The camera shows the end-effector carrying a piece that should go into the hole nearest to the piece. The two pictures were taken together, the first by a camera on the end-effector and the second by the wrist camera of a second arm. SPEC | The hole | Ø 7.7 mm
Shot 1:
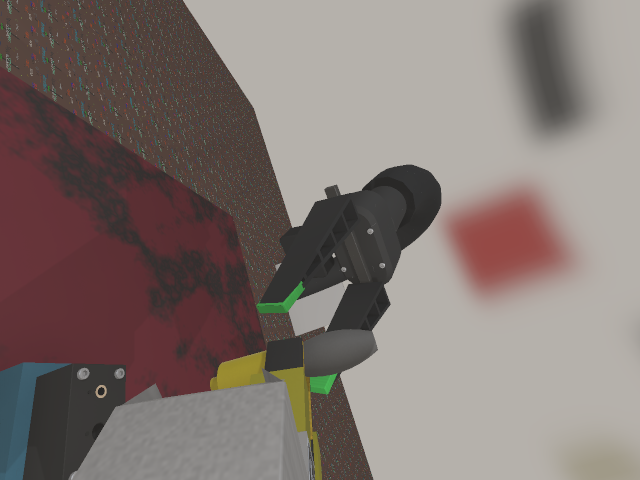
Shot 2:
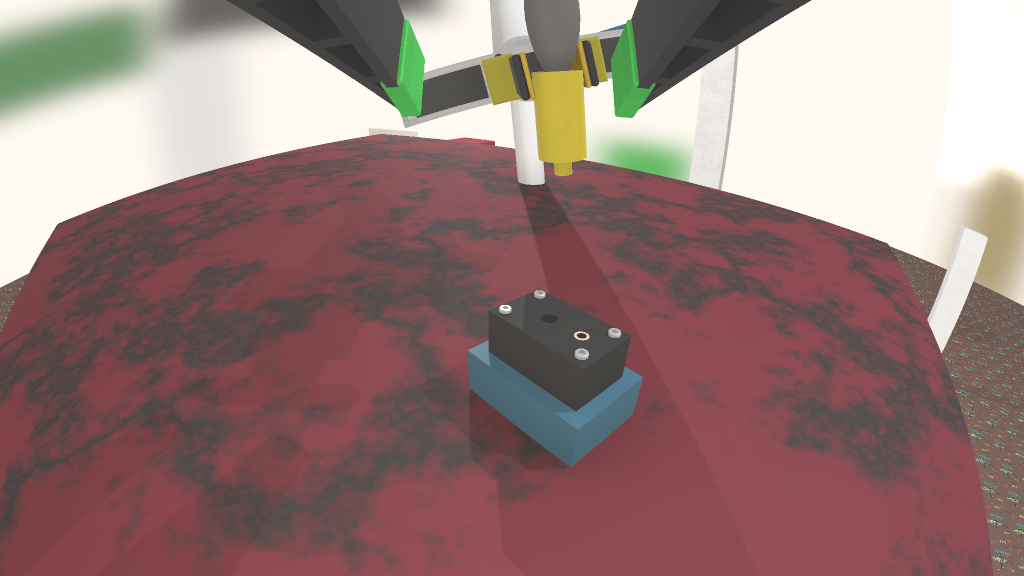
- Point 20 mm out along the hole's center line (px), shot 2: (552, 278)
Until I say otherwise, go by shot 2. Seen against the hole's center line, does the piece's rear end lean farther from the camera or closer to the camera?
Closer
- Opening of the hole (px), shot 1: (99, 431)
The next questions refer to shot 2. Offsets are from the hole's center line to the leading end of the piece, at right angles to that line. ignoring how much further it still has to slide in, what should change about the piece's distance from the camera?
make it farther
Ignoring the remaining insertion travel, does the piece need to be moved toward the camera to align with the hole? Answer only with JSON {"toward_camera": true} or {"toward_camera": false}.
{"toward_camera": false}
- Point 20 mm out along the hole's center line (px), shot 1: (131, 420)
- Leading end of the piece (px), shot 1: (213, 385)
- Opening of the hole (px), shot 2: (549, 317)
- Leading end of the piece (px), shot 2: (563, 173)
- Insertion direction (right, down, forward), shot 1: [-0.92, 0.37, 0.13]
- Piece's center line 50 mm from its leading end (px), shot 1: (308, 358)
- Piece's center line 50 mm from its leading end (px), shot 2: (554, 42)
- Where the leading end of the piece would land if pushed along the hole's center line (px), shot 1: (103, 423)
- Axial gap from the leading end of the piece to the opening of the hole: 66.8 mm
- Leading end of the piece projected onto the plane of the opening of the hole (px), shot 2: (552, 322)
